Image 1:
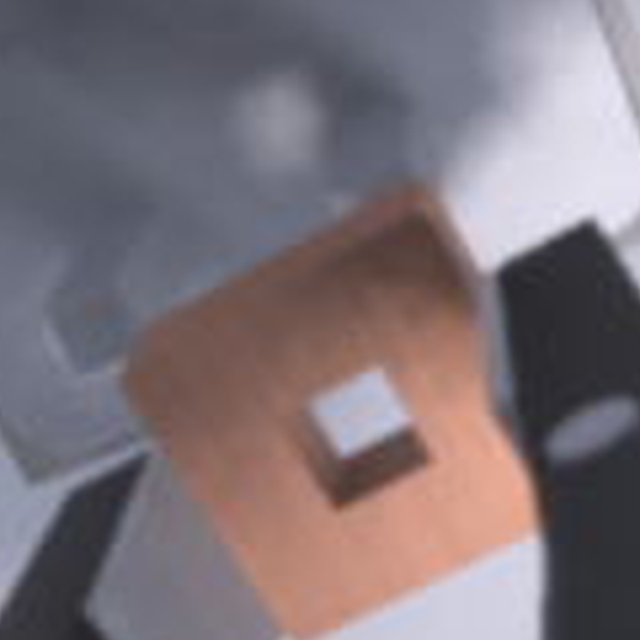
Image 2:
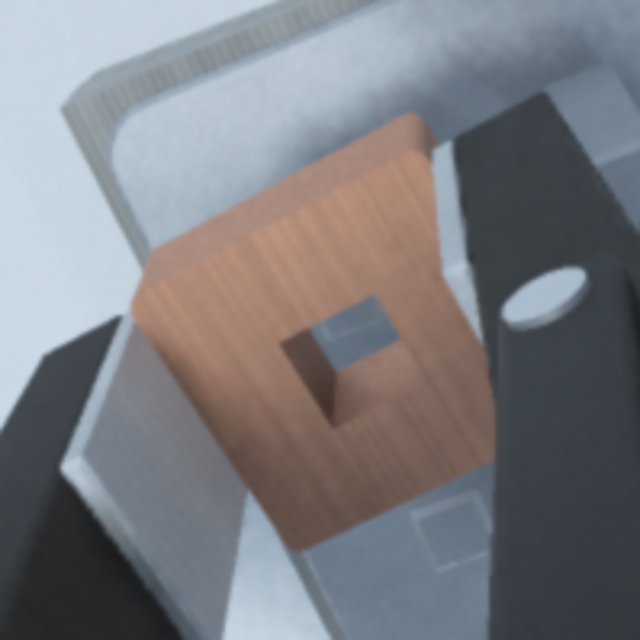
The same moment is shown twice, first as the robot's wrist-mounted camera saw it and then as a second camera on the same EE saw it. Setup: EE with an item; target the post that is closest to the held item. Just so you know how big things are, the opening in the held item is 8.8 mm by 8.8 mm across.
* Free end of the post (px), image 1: [384, 217]
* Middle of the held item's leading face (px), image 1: [362, 389]
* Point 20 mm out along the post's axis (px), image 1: [378, 280]
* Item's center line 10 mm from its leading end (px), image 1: [357, 435]
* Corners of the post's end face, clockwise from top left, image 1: [337, 198], [403, 171], [430, 236], [365, 262]
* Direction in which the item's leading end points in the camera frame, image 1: [0.00, -0.40, 0.92]
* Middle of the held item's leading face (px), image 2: [355, 310]
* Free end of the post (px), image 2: [347, 297]
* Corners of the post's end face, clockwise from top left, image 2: [304, 280], [364, 257], [389, 313], [330, 335]
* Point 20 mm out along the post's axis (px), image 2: [341, 376]
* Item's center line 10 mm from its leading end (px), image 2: [353, 356]
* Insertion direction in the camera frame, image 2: [0.00, -0.39, 0.92]
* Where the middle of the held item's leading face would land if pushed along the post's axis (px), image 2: [360, 222]
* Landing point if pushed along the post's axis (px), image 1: [370, 300]
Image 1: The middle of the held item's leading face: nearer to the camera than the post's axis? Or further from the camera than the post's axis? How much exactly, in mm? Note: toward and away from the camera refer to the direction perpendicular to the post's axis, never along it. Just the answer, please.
Further, 8 mm
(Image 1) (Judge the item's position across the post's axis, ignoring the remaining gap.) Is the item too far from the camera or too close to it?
Too far from the camera, by 8 mm.
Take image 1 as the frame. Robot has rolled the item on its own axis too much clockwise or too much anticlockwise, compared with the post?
anticlockwise
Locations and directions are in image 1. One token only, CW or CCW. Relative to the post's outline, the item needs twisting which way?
CW
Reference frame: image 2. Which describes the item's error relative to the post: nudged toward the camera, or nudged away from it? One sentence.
It's nudged toward the camera.
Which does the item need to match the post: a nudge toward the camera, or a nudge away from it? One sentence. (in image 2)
It needs a nudge away from the camera.
